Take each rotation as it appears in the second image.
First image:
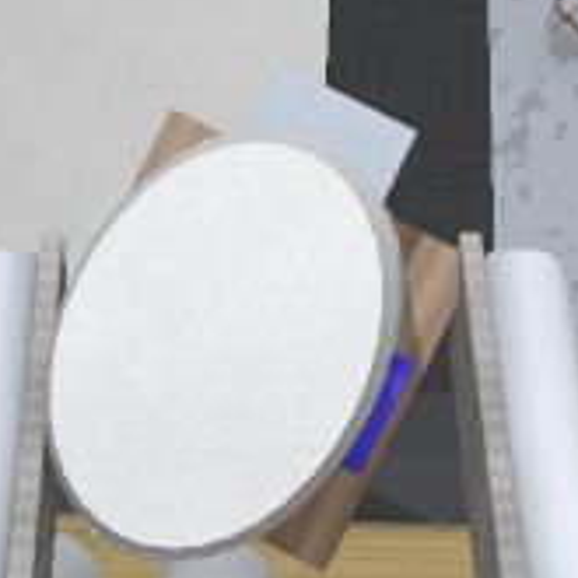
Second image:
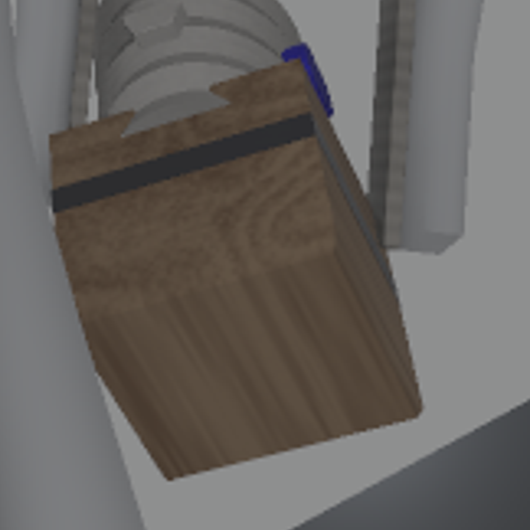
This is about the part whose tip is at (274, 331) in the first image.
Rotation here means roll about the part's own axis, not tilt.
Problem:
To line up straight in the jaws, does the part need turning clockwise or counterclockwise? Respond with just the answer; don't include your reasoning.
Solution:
Clockwise

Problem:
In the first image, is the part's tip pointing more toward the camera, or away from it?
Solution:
Away

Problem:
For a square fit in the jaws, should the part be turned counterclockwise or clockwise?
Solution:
Clockwise
